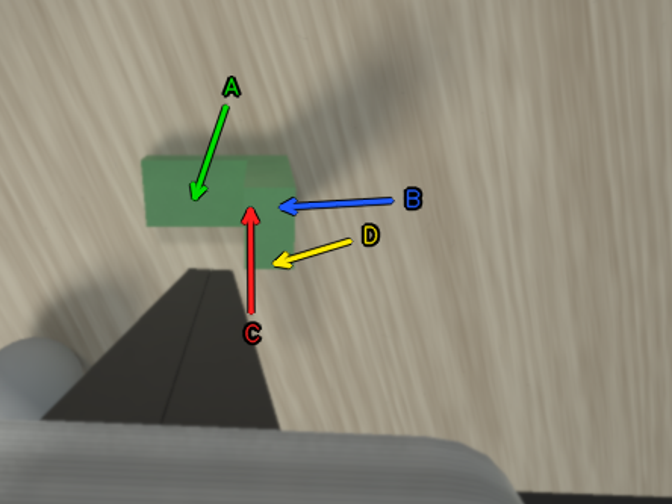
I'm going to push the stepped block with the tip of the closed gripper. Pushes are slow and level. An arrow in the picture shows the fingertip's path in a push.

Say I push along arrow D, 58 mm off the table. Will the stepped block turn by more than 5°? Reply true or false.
true
